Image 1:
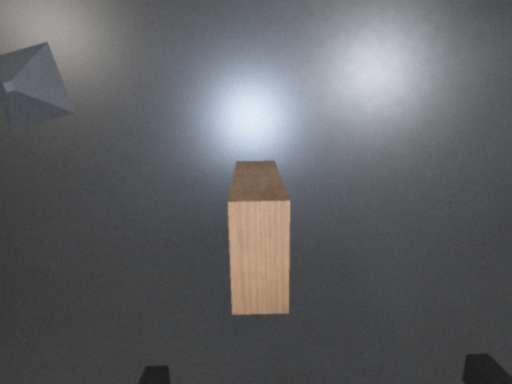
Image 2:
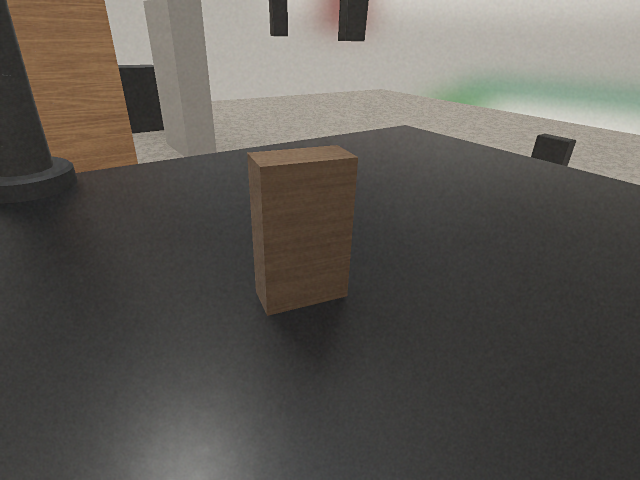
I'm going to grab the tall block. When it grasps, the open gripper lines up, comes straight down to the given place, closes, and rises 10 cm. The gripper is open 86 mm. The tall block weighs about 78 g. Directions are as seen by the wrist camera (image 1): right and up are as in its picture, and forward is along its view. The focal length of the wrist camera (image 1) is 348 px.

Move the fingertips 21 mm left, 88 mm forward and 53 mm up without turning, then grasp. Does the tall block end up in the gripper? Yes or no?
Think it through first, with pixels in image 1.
Open fingertips: (171, 194) and (329, 189)
Their height above the table: 48 mm
Way in: clear.
The fingers overlap it by 44 mm from their tips.
Width at the pads: 25 mm
Once gripped, the pads press on it head-on.
Weight: about 78 g
Center of mass: (257, 222), 19 mm horizontally from the middle of where it's gripped
The pads can hold that.
Answer: Yes
